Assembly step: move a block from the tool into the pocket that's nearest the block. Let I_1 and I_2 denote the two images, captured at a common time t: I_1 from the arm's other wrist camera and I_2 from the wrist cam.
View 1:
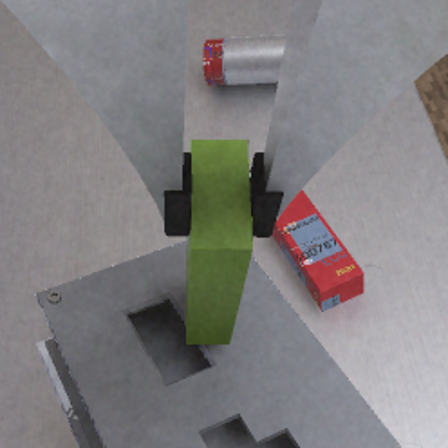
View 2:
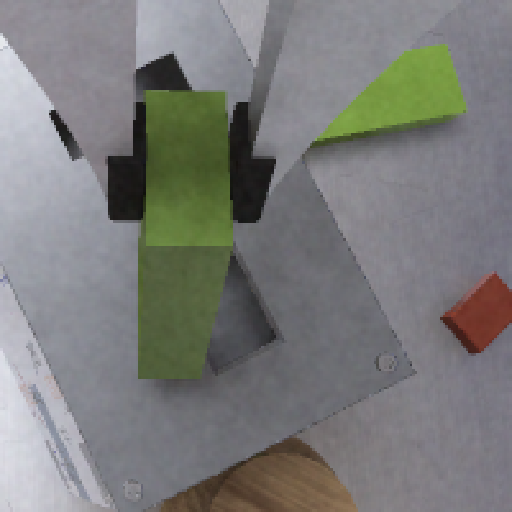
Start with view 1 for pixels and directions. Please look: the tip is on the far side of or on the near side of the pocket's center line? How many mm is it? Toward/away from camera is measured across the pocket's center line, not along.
far side, 5.9 mm

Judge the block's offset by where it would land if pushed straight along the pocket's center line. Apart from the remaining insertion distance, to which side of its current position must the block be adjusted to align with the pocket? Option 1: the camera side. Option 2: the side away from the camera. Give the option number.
1

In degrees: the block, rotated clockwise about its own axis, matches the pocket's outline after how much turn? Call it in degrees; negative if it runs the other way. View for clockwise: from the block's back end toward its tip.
-26.8

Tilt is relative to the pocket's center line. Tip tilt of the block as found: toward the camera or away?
As found, the tip is tilted 19.4° away from the camera.

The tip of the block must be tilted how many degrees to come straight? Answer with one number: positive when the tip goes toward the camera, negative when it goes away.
+19.4°
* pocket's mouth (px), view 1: [167, 336]
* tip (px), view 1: [207, 301]
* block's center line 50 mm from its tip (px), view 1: [215, 237]
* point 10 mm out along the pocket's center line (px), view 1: [167, 318]
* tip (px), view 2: [168, 317]
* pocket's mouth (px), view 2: [218, 295]
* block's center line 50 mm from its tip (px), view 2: [179, 227]
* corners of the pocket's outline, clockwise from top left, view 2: [159, 252], [218, 223], [278, 339], [218, 369]
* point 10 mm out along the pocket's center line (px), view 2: [222, 294]
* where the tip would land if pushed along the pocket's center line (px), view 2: [166, 317]
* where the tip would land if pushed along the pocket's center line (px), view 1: [205, 323]
